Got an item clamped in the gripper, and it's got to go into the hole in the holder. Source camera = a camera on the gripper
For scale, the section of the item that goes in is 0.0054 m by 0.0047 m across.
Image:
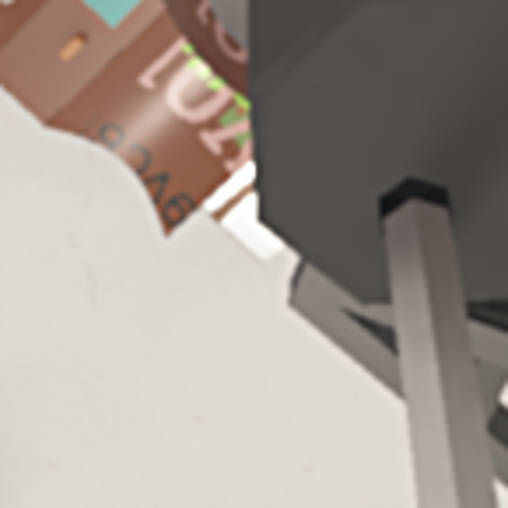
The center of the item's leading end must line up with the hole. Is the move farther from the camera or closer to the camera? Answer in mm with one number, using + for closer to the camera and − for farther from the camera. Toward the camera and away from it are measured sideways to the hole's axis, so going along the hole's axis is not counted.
1.2
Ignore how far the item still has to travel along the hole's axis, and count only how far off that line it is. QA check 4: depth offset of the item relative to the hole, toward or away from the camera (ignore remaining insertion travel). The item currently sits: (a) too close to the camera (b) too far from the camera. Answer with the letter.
b
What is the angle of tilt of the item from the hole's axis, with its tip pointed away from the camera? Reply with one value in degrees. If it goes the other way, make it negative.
0
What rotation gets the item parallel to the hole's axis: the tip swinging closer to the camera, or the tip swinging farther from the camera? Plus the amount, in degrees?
0 degrees
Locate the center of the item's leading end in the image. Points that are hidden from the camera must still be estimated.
[417, 228]
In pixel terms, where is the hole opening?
[414, 211]
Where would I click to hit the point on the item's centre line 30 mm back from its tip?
[456, 492]
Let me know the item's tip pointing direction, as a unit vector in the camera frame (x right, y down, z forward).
[-0.02, -0.55, 0.84]
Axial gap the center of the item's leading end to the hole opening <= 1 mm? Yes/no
yes
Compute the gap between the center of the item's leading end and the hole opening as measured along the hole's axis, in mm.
0.5 mm
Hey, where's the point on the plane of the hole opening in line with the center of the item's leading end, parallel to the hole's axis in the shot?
[417, 224]
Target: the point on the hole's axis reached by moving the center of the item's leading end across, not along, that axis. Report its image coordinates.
[415, 214]
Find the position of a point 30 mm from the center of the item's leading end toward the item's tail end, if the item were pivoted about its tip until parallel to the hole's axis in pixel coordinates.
[456, 492]
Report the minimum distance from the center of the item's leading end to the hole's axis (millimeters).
1.2 mm
